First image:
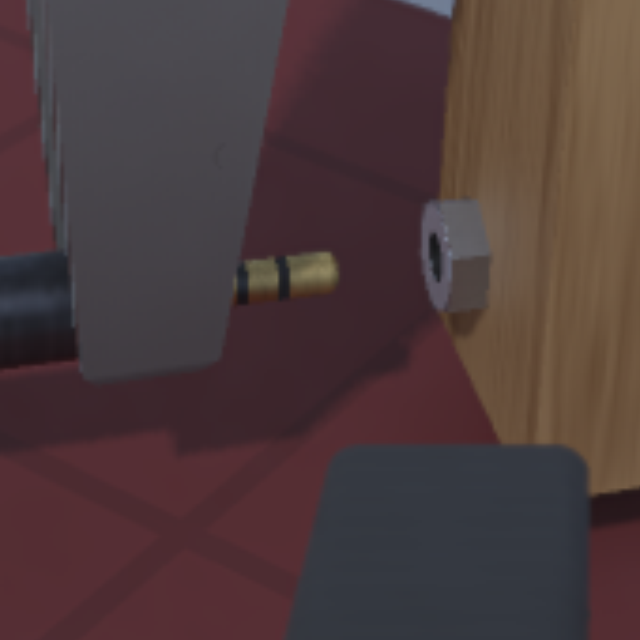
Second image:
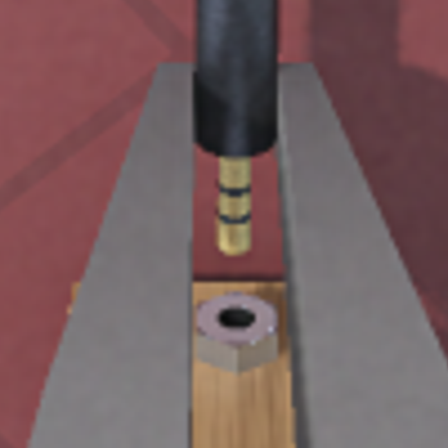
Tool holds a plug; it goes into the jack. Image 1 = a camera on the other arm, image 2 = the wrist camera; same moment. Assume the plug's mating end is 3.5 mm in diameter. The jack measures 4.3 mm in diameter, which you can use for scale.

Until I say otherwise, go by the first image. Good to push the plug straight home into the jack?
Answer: Yes. It's lined up and straight, so guide it straight in.
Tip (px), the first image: (334, 272)
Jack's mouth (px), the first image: (435, 256)
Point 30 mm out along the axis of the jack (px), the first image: (83, 302)
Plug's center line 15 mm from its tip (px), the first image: (157, 293)
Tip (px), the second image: (233, 248)
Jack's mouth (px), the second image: (236, 318)
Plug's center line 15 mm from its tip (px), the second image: (235, 128)
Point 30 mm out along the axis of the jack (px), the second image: (238, 78)
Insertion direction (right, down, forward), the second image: [0.00, 0.94, 0.33]
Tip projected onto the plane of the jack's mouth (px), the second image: (233, 318)
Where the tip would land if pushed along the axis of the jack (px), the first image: (436, 258)
